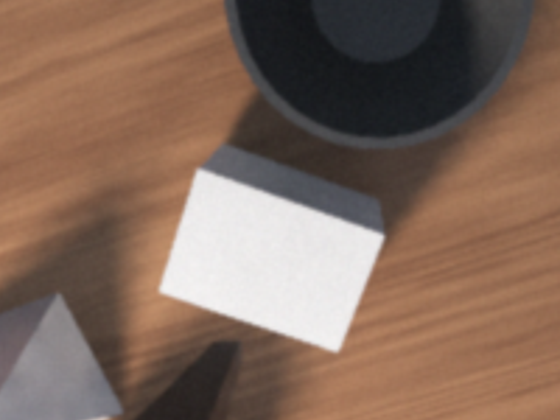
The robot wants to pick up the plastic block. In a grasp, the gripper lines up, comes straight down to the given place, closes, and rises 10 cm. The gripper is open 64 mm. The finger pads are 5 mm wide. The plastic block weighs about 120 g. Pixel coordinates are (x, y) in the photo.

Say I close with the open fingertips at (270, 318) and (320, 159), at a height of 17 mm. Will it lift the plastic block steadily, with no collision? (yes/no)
yes
